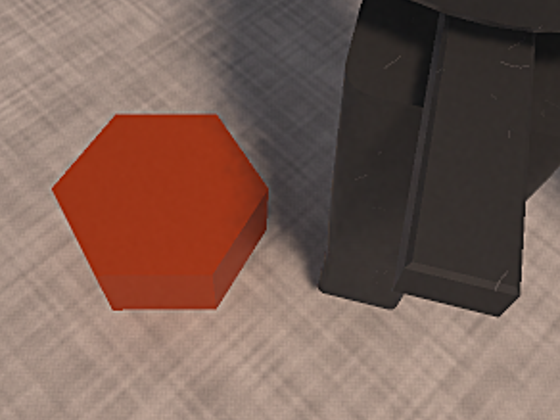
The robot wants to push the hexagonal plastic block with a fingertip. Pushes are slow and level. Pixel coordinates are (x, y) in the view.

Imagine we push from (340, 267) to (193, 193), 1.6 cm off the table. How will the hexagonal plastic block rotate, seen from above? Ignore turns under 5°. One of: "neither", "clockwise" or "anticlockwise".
anticlockwise

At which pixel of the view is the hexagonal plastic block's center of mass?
(165, 210)
